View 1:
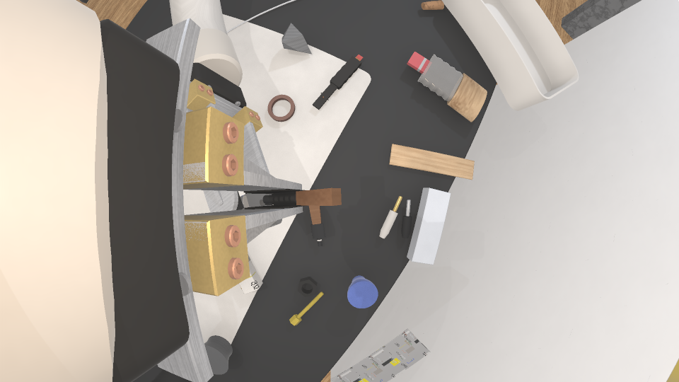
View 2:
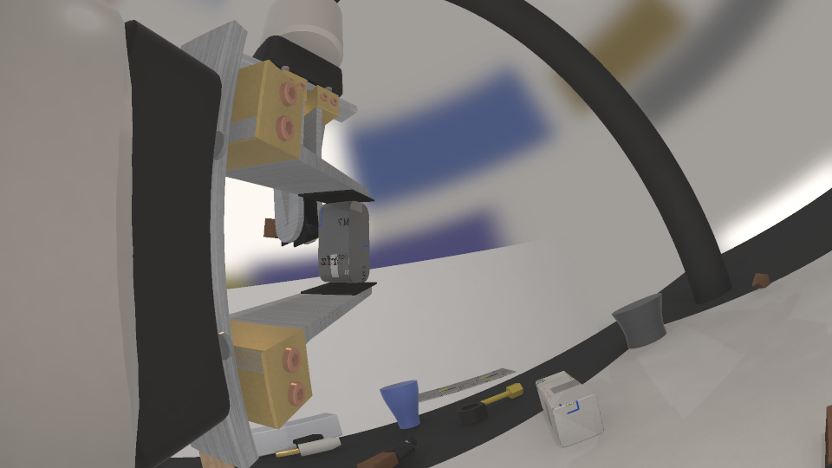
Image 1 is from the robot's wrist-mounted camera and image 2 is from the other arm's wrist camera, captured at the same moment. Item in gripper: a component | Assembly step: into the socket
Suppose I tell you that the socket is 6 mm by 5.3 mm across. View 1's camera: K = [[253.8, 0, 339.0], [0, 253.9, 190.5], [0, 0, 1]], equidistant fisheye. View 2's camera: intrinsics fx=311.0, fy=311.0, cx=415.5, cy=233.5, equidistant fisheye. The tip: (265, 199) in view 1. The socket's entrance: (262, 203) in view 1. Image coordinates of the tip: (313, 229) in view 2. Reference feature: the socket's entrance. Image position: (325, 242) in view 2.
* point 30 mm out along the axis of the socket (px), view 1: (303, 185)
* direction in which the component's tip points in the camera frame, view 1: [-0.91, 0.05, 0.40]
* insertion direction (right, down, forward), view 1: [-0.89, 0.35, 0.28]
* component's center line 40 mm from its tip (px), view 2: (274, 228)
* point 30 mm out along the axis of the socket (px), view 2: (278, 244)
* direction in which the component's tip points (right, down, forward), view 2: [0.82, 0.03, -0.58]
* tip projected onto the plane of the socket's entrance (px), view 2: (325, 228)
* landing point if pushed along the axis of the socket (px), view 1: (255, 203)

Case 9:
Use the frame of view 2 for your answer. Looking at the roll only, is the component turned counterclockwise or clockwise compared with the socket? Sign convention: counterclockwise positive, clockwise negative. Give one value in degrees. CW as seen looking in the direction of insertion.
0

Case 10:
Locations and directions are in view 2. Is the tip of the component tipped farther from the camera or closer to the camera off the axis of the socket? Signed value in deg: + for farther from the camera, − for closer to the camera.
-19

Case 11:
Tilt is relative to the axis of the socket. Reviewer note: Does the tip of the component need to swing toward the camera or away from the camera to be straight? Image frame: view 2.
The tip needs to swing 19° away from the camera.

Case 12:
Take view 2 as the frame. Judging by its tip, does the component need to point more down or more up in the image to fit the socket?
up

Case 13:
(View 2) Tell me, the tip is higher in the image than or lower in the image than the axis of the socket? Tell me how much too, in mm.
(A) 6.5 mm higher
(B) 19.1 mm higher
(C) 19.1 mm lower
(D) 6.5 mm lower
A

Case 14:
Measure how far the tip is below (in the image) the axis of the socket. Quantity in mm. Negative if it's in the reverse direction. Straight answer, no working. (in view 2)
-6.5

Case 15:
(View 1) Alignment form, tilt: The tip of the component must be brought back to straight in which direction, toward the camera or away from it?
The tip must be brought back 10° toward the camera.
